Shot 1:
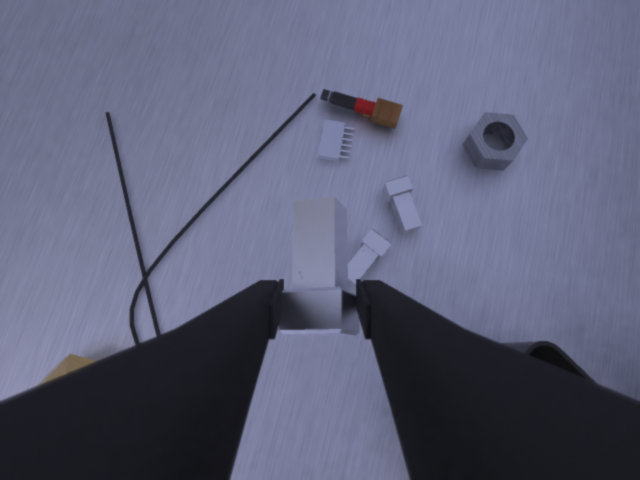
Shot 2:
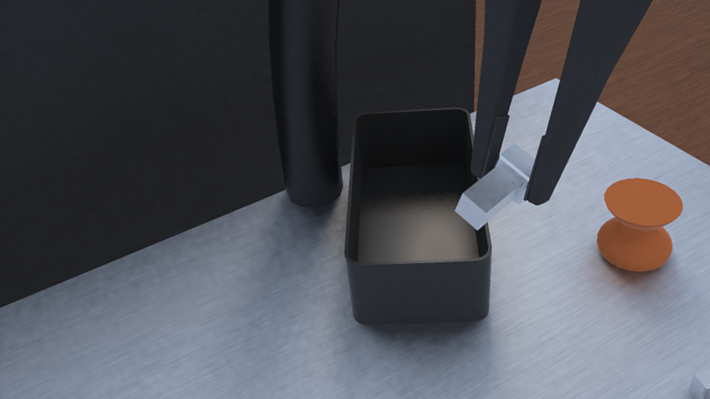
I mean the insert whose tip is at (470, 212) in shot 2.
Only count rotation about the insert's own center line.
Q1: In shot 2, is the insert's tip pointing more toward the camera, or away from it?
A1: Toward
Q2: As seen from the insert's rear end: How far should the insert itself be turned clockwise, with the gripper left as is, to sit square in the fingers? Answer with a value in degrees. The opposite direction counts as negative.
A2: 20
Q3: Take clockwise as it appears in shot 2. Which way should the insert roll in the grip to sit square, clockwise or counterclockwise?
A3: Counterclockwise
